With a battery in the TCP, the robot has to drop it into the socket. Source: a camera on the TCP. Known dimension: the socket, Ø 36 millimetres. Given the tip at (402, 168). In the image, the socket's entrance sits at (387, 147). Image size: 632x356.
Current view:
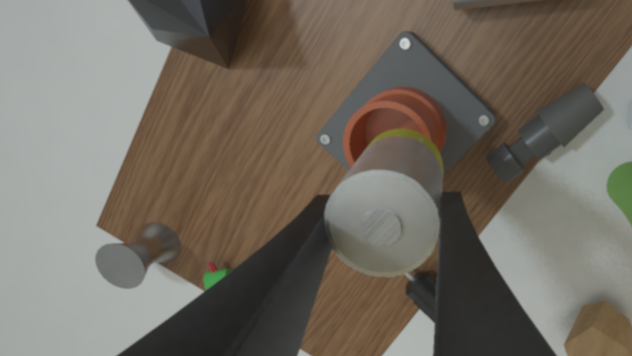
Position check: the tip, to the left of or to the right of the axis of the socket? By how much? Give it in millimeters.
12.5 mm right

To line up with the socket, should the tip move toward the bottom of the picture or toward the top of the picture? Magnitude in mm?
2.6 mm up

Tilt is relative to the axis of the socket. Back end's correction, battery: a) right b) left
b

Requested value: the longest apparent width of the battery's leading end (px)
82

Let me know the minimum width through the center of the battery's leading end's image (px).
77

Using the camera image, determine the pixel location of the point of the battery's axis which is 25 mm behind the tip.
(396, 187)

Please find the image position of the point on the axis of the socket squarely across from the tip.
(372, 161)

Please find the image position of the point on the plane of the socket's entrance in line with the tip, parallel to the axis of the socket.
(414, 153)
